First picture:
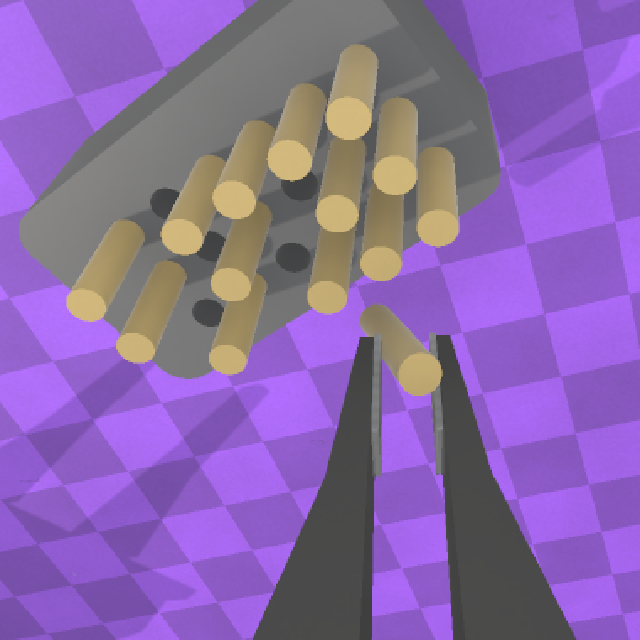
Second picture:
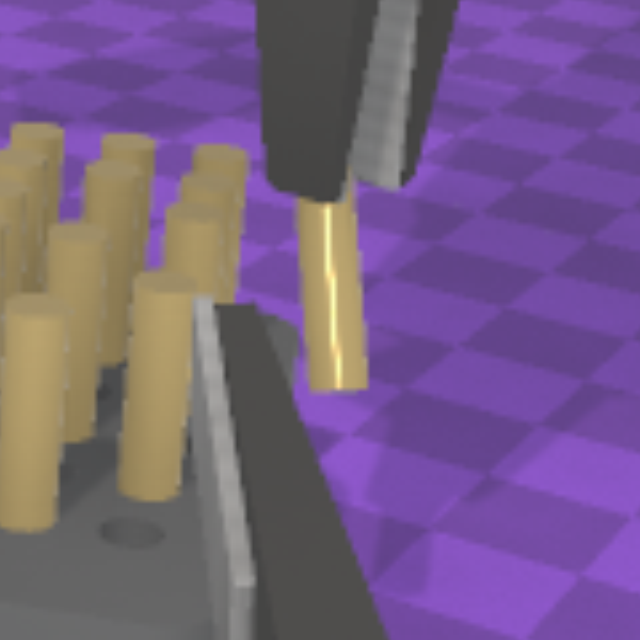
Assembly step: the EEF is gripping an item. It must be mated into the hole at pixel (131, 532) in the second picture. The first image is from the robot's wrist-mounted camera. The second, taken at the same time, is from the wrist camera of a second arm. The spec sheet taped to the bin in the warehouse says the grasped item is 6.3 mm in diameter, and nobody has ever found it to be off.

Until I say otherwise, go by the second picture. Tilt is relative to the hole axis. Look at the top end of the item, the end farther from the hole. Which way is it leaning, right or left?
Left

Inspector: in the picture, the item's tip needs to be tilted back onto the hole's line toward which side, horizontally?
Left

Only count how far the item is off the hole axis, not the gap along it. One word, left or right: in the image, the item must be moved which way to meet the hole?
left

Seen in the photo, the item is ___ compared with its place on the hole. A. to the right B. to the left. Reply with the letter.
A

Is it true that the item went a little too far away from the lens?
Yes

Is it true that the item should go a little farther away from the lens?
No

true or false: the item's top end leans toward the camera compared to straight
false
